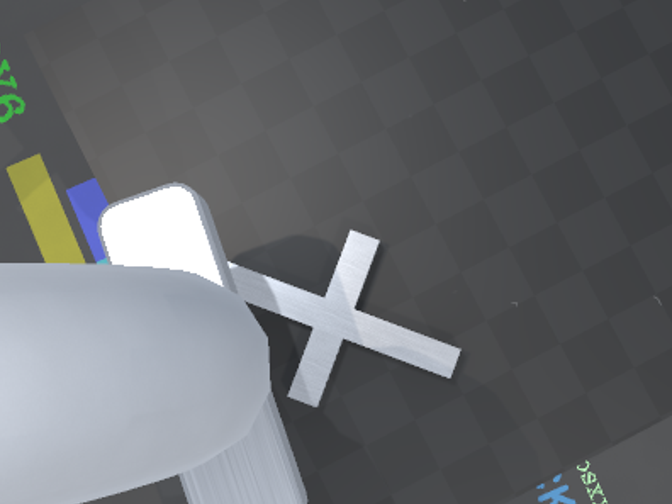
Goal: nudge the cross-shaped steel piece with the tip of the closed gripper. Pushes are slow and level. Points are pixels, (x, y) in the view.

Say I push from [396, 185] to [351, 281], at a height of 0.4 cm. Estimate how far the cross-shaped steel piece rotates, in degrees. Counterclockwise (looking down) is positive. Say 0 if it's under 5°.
0

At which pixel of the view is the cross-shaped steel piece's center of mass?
[334, 318]

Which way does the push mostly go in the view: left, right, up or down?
down
